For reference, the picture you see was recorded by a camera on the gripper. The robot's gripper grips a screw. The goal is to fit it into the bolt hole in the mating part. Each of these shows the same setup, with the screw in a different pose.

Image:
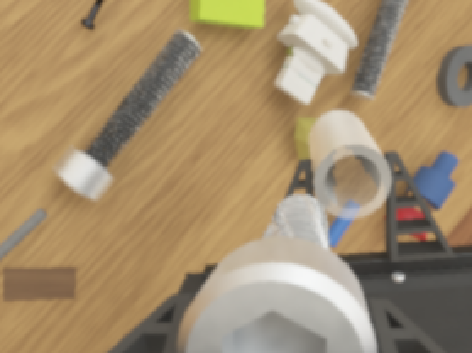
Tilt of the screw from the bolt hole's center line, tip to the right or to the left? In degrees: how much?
right, 1°
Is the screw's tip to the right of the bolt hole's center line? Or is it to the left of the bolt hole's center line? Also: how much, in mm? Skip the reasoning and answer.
left, 21.2 mm
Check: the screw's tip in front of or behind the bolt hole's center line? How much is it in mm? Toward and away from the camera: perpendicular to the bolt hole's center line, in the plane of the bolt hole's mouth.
behind, 9.6 mm
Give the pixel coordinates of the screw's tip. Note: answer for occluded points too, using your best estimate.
(300, 219)
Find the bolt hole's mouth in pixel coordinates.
(352, 182)

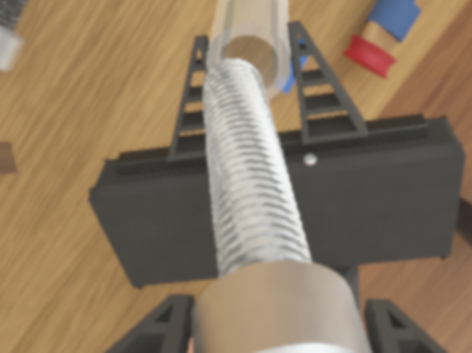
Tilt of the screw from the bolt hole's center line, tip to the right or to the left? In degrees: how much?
left, 8°
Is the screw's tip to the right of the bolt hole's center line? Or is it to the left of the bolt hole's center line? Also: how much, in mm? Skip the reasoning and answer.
left, 4.6 mm
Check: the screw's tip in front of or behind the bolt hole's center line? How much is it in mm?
behind, 2.8 mm
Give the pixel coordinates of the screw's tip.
(232, 87)
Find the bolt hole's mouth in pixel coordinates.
(248, 66)

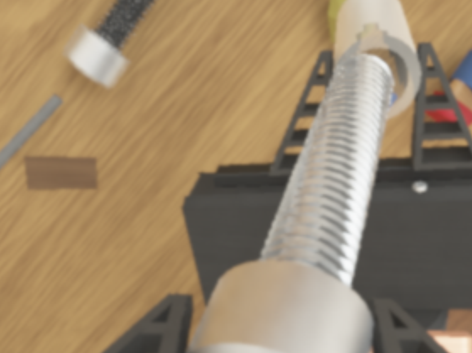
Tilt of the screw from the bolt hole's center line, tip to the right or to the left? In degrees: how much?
right, 10°
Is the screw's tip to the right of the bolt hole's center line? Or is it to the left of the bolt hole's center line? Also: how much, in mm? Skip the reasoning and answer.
left, 4.5 mm
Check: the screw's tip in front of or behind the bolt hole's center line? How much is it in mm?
in front, 1.8 mm
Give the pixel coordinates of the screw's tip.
(362, 83)
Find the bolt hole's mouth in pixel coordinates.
(376, 80)

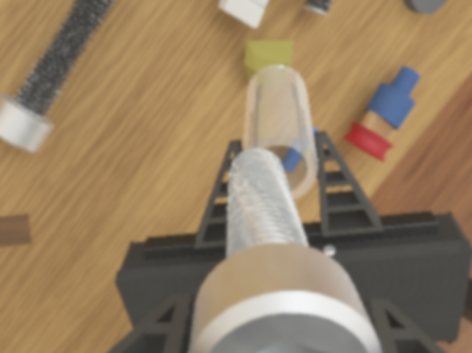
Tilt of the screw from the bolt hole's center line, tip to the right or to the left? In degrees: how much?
left, 4°
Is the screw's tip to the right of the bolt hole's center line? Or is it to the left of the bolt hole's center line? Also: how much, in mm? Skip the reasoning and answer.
left, 8.6 mm
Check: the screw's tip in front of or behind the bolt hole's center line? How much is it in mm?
in front, 0.1 mm
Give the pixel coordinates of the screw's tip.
(256, 174)
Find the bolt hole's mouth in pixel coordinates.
(279, 170)

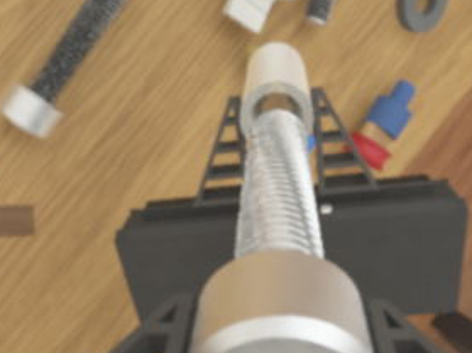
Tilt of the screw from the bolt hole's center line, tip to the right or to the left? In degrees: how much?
0°
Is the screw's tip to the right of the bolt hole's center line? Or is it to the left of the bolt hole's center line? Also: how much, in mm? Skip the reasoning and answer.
0.0 mm
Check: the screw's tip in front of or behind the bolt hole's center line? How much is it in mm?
0.0 mm
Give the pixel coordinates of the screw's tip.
(277, 137)
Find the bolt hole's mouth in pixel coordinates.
(276, 119)
